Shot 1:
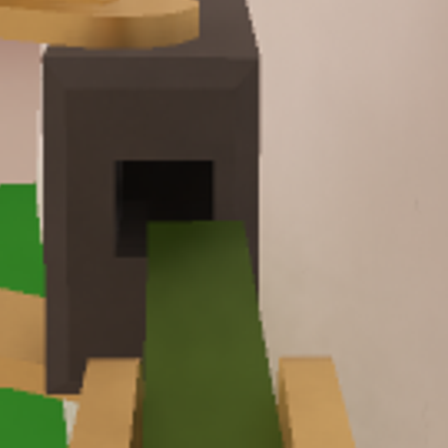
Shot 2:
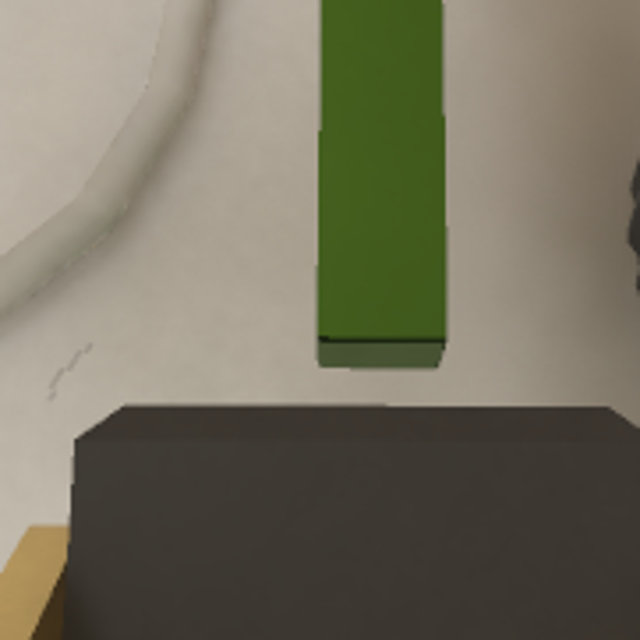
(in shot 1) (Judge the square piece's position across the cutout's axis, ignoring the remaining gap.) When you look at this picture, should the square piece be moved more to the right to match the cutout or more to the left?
left

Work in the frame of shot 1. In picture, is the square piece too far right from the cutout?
Yes

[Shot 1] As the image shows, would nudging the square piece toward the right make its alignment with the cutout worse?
Yes

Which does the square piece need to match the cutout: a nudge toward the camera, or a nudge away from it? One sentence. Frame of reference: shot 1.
It needs a nudge toward the camera.
